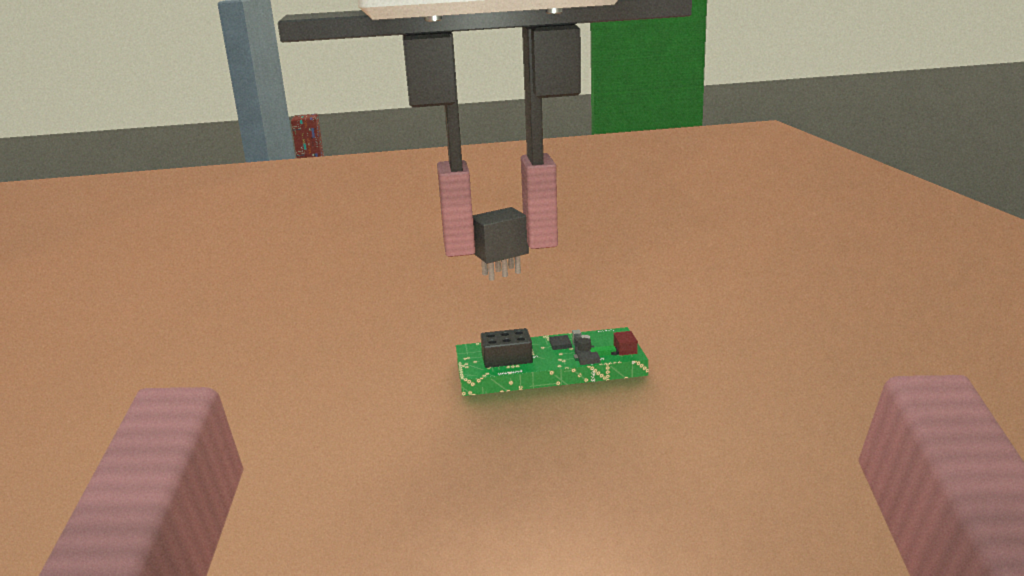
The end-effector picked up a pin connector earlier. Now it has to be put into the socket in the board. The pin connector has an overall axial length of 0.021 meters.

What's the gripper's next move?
Swing the pin connector's rear end 3° to the far side, pivoting on its tip. Twist it 20° clockwise, as seen from its rear end. Shift the pin connector 1.8 mm to the near side. Then slide it straight in.
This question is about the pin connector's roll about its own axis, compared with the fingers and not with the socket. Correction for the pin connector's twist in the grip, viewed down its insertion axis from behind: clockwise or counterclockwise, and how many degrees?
Clockwise 20°
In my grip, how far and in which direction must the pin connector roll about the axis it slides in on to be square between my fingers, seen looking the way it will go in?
20° clockwise
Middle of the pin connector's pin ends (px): (501, 273)
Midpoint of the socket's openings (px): (505, 336)
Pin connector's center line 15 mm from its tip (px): (499, 232)
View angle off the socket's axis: 64°
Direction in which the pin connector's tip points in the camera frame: [0.05, 0.91, 0.42]
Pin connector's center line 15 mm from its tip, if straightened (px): (499, 232)
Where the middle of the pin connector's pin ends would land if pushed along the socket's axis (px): (505, 334)
